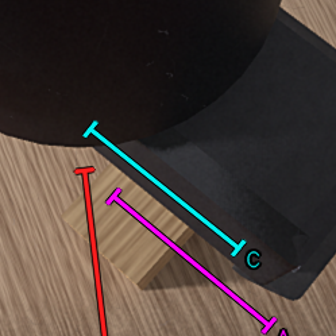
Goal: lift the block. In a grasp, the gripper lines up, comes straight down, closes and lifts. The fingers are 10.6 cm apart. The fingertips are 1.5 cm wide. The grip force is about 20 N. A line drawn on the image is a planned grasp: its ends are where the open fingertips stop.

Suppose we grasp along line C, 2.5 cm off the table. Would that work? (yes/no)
yes
